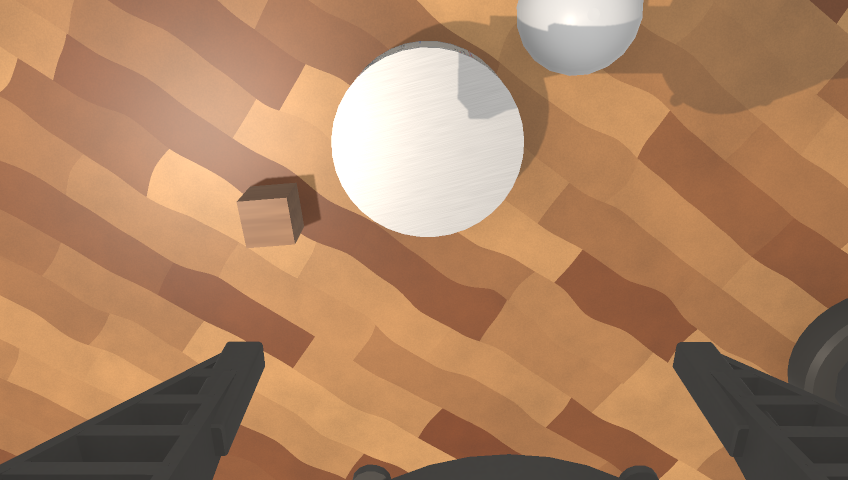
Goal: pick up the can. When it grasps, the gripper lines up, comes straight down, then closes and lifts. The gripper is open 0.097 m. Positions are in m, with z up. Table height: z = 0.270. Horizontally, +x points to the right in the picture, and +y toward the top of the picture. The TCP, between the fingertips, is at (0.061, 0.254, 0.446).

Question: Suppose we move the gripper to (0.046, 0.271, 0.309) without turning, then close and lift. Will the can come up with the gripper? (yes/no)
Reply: no

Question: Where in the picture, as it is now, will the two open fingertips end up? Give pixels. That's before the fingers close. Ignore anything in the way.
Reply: (304, 145) and (528, 145)

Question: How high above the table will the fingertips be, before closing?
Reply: 0.039 m

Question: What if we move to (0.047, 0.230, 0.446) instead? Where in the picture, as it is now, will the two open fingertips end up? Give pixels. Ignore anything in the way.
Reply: (219, 435) and (604, 436)

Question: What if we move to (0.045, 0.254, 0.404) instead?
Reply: (246, 276) and (569, 276)

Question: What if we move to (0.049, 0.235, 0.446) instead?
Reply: (223, 419) and (613, 420)

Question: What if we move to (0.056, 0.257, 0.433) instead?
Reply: (257, 313) and (637, 313)

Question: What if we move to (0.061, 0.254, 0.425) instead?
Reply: (284, 310) and (643, 310)

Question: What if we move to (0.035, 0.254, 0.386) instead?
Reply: (233, 251) and (527, 251)

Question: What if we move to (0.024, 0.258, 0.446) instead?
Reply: (105, 336) and (519, 337)
